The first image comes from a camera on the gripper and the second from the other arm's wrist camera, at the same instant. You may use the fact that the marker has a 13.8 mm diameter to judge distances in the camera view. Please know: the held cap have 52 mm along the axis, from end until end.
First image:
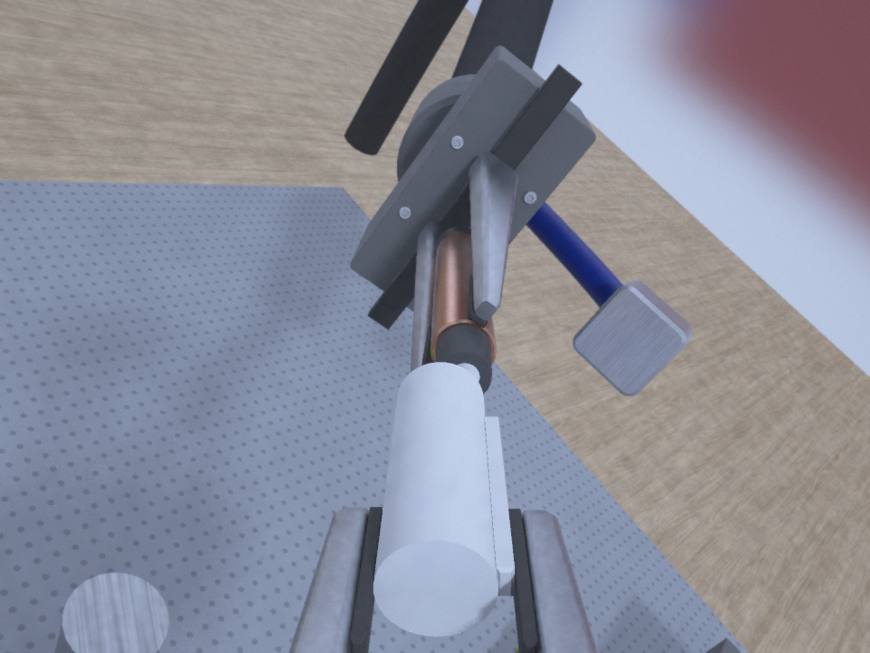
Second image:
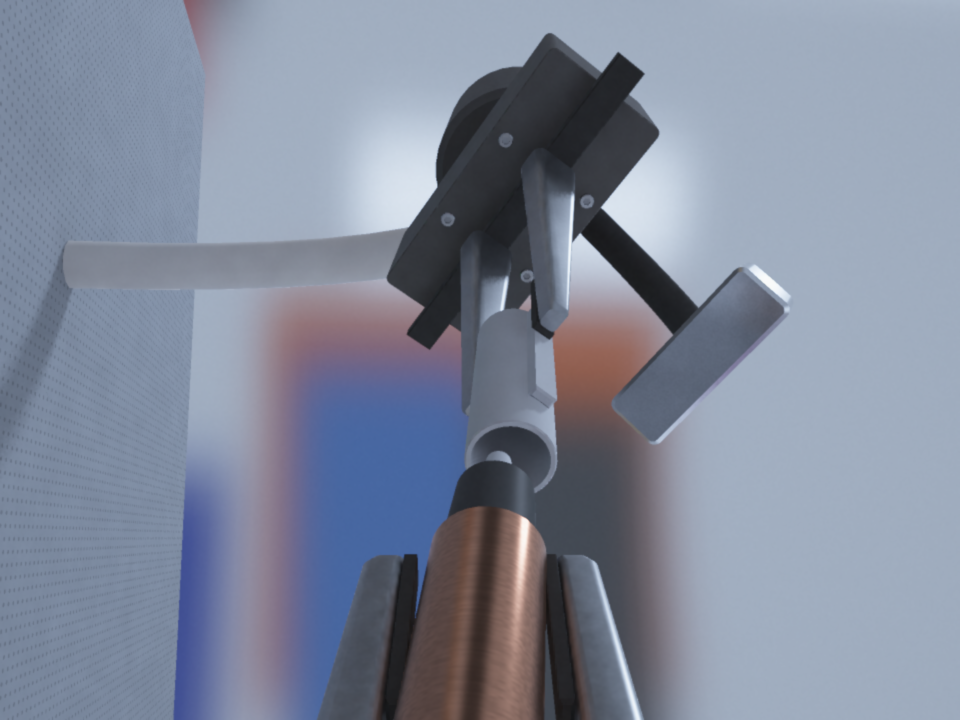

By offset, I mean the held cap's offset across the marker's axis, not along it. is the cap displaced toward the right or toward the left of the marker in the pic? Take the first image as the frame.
toward the left
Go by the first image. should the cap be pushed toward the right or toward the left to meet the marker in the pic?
toward the right
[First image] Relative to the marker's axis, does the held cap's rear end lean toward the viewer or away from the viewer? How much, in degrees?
2° away
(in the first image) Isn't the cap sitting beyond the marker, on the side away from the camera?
No
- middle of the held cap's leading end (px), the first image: (440, 400)
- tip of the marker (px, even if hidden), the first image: (465, 396)
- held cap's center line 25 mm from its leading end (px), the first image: (438, 473)
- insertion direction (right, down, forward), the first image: [0.02, -0.39, 0.92]
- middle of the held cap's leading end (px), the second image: (510, 461)
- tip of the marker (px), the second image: (498, 461)
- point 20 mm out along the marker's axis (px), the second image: (504, 406)
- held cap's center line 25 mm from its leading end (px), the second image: (512, 396)
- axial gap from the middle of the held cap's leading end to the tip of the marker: 12.9 mm
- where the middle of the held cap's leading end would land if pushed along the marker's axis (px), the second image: (507, 500)
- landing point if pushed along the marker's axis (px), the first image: (441, 372)
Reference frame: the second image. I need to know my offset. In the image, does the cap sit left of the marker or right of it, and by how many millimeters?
Right of it, 2.1 mm
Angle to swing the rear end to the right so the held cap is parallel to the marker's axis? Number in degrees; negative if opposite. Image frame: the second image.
2
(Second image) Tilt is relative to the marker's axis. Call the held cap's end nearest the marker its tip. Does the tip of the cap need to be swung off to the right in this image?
No.
